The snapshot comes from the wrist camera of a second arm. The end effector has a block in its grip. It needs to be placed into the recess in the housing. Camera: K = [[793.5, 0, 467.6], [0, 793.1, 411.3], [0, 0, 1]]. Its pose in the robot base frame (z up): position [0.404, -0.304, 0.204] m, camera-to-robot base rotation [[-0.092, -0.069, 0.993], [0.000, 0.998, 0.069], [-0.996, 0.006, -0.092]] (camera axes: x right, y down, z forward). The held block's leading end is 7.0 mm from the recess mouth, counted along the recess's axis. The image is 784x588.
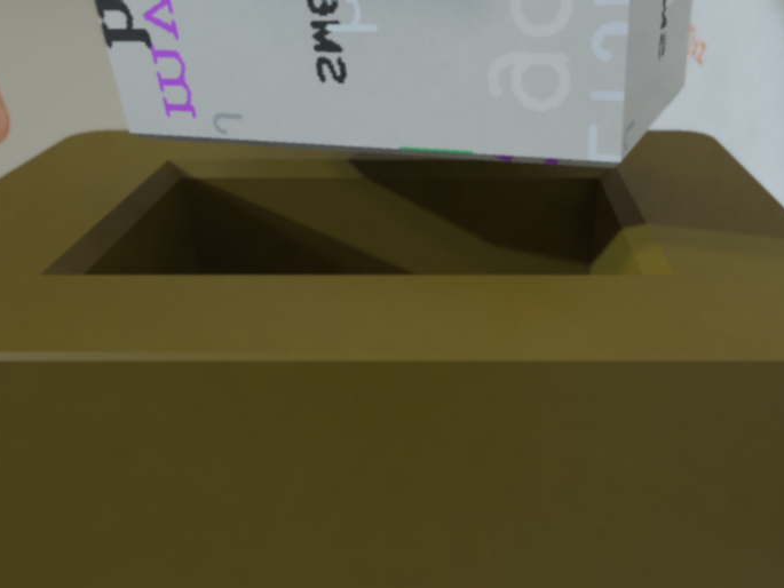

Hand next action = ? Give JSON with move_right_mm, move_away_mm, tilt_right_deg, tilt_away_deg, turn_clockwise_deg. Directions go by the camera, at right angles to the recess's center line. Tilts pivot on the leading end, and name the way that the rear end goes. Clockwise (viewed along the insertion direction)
{"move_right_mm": -4.4, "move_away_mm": -5.3, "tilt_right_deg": 3, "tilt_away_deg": -1, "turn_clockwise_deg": -22}

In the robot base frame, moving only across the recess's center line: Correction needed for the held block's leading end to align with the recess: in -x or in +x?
-x

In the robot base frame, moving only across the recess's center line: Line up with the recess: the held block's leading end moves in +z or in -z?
+z

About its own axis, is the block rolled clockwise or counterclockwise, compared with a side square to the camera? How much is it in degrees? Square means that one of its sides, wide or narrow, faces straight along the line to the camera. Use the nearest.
26 degrees clockwise

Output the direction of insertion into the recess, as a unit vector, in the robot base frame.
[0.49, 0.87, -0.05]

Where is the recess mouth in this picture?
[376, 207]

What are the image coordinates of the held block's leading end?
[418, 115]

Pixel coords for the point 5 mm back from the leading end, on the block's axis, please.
[414, 57]

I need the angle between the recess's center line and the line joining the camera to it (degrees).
71

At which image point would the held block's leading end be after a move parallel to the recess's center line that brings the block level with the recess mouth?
[420, 188]
